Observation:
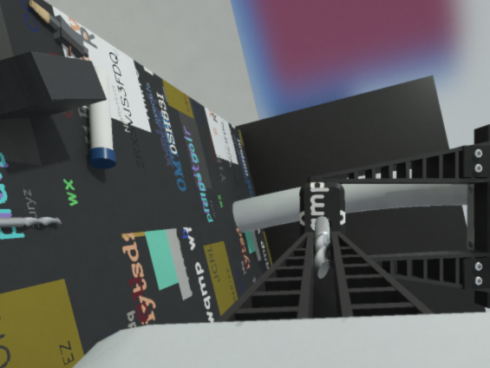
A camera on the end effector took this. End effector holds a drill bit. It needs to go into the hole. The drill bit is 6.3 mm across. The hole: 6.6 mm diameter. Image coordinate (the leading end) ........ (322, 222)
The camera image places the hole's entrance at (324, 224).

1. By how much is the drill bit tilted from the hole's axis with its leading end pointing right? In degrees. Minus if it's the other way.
-2
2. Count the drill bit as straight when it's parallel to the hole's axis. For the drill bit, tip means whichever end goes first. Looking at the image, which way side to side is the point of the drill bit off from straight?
Left
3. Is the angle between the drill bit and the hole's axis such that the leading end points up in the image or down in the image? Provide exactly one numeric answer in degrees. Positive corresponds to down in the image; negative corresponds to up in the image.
-12
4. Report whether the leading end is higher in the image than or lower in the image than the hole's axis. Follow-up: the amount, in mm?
higher, 1.1 mm
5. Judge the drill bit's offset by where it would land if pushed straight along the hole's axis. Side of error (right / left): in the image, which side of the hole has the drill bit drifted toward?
Left
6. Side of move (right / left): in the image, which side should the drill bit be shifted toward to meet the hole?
Right
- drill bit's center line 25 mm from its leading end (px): (322, 237)
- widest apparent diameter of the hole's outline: 14 px
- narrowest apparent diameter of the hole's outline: 14 px
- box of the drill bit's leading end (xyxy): [316, 217, 327, 227]
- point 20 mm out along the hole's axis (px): (323, 226)
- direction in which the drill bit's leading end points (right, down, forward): [-0.03, -0.26, 0.97]
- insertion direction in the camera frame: [0.00, -0.05, 1.00]
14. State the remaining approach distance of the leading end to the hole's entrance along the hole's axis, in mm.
Can't tell exactly from nearly end-on: roughly 3 to 23 mm. A look from the side would settle it.
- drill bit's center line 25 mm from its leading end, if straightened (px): (320, 224)
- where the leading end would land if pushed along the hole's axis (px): (322, 222)
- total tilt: 12°
